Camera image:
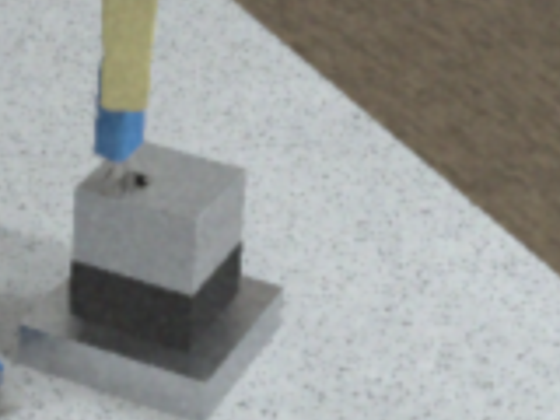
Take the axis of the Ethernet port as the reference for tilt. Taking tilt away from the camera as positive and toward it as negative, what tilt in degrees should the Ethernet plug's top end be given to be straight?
+7.7°
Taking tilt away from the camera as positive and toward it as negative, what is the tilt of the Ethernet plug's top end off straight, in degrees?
-7.7°
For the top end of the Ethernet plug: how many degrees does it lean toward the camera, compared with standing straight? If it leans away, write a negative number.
+7.7°
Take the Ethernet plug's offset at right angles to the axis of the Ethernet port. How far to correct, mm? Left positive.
-4.6 mm
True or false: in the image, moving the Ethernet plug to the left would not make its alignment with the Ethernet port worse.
False
